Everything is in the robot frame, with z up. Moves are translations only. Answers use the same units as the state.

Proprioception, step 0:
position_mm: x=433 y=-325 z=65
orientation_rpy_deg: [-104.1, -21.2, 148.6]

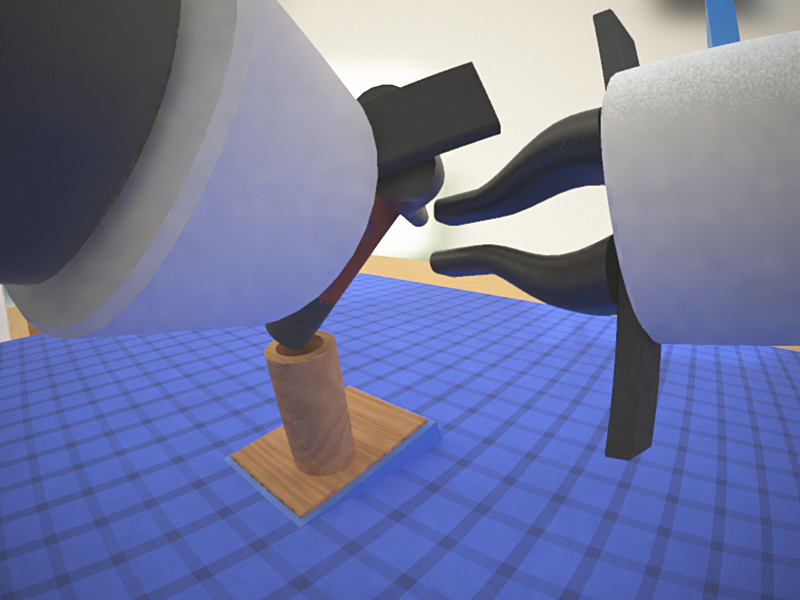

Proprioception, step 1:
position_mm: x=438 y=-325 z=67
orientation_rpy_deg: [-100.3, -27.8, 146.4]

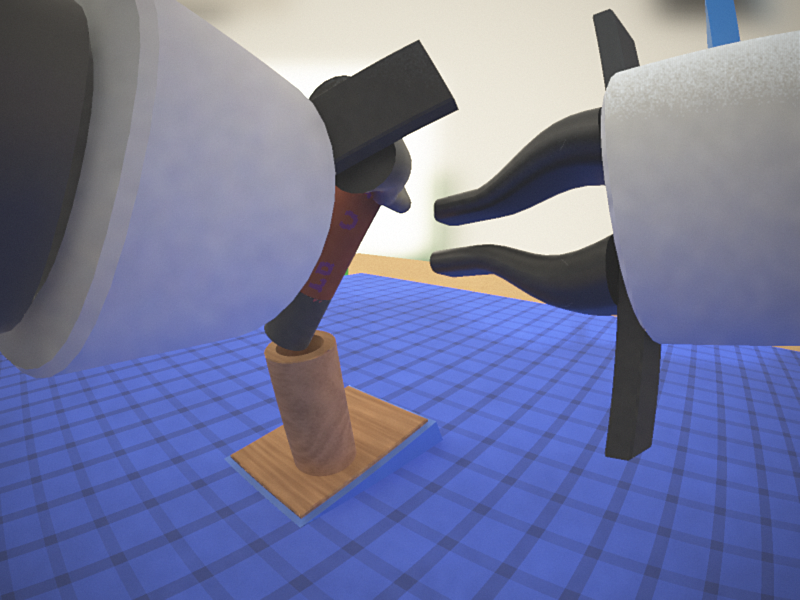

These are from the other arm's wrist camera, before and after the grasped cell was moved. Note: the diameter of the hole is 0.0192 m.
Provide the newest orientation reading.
[-100.3, -27.8, 146.4]
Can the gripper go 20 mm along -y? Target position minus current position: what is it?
x=0 y=-20 z=0
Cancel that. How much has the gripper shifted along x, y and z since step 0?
x=5 y=0 z=2
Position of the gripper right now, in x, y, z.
x=438 y=-325 z=67
